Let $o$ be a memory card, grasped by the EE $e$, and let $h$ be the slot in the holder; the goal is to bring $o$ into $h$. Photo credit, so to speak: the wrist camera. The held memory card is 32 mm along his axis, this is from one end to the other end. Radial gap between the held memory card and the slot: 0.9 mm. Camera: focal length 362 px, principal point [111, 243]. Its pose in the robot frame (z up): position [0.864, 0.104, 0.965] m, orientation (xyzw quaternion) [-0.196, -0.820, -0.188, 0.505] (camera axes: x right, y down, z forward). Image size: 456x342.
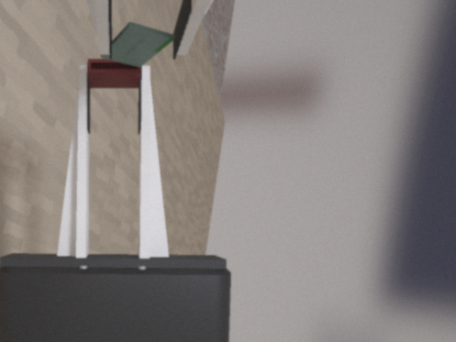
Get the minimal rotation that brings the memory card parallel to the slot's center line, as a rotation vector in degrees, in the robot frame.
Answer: [13, 23, 3]
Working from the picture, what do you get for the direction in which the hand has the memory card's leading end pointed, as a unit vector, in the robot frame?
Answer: [-0.51, 0.38, -0.77]
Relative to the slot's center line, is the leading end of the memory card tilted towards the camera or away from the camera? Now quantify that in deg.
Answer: Towards, 1 deg
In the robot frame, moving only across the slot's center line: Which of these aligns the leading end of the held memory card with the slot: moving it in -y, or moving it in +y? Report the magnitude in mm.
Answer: -y, 0.4 mm
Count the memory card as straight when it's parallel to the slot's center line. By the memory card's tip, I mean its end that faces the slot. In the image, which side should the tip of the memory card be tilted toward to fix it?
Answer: Right
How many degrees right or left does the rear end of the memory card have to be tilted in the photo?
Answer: 26° left.
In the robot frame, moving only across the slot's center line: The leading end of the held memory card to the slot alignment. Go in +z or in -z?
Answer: -z
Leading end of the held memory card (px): [120, 60]
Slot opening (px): [114, 65]
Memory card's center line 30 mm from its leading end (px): [150, 32]
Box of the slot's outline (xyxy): [90, 62, 137, 69]
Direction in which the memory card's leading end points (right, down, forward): [-0.43, -0.02, 0.90]
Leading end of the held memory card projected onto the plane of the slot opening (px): [120, 65]
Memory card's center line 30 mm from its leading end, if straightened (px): [122, 29]
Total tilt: 26 deg
